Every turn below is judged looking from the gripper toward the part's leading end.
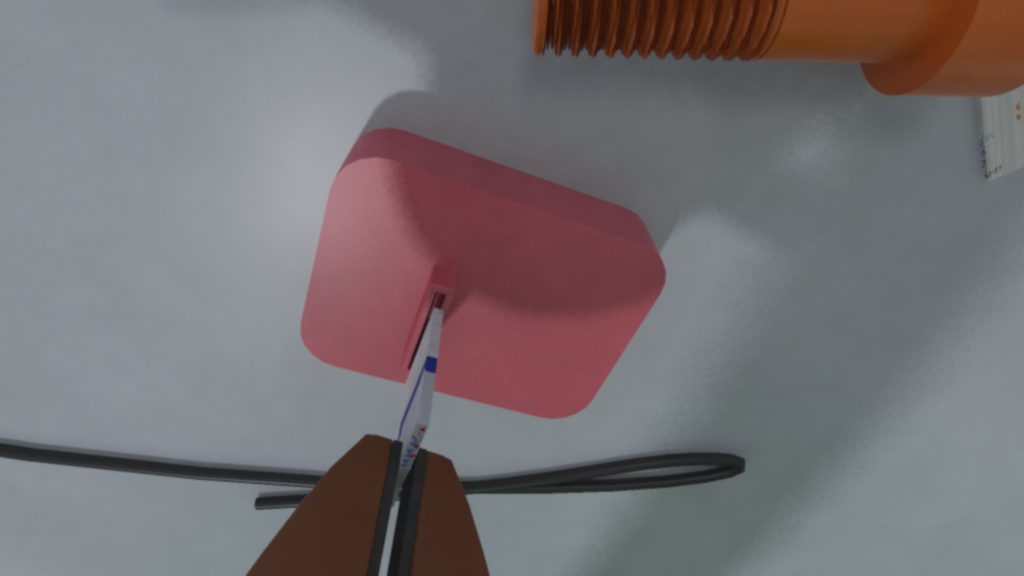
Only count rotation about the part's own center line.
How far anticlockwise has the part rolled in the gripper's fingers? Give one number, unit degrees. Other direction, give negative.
8
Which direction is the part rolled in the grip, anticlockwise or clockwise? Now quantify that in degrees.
anticlockwise, 8°
